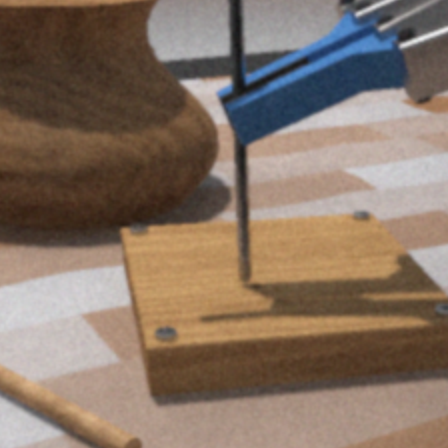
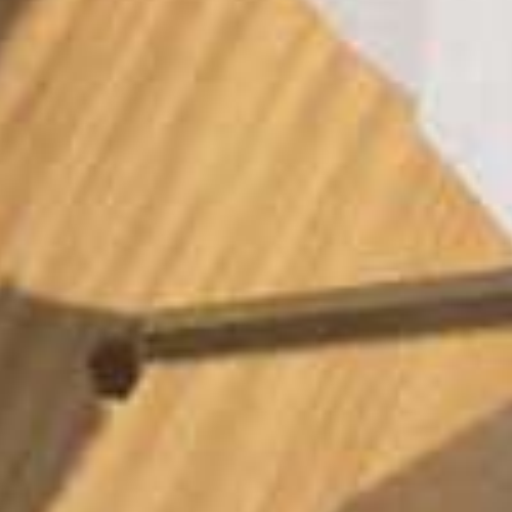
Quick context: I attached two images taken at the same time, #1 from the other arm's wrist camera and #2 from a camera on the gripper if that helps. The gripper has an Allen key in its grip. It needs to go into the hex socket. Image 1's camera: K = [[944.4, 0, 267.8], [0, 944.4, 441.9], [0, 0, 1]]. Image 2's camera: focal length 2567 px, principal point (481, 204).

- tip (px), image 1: (245, 280)
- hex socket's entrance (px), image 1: (255, 285)
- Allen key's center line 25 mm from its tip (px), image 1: (242, 191)
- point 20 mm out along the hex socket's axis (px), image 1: (255, 217)
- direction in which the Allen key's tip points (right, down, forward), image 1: [0.02, 0.91, 0.41]
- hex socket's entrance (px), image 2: (114, 368)
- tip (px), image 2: (157, 339)
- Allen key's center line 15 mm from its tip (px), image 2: (348, 318)
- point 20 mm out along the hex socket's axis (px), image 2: (346, 309)
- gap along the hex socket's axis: 0.1 cm
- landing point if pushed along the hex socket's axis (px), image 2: (142, 343)
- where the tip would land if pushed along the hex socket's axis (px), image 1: (245, 285)
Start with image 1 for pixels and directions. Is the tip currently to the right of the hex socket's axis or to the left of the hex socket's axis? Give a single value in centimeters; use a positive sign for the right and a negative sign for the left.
-0.3
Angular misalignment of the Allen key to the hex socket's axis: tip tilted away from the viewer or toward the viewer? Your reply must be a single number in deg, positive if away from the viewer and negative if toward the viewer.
-8
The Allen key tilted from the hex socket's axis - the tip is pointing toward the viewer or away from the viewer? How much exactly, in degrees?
8 degrees toward
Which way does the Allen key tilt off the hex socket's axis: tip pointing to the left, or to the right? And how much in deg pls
1 degree right
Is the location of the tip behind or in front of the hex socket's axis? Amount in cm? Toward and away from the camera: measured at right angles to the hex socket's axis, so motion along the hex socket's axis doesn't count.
0.0 cm
